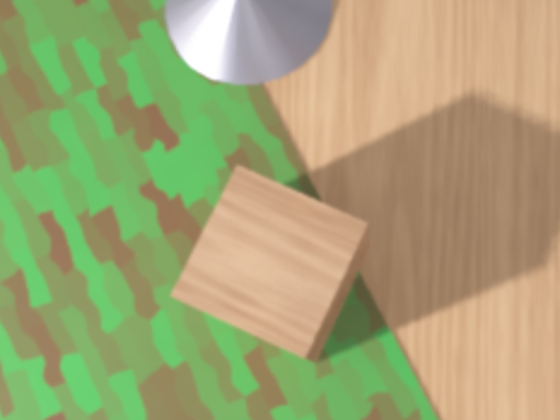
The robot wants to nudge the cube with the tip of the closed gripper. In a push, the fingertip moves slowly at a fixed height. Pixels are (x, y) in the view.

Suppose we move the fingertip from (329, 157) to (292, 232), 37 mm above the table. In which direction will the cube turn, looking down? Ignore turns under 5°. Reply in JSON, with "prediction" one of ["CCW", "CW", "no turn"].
{"prediction": "no turn"}
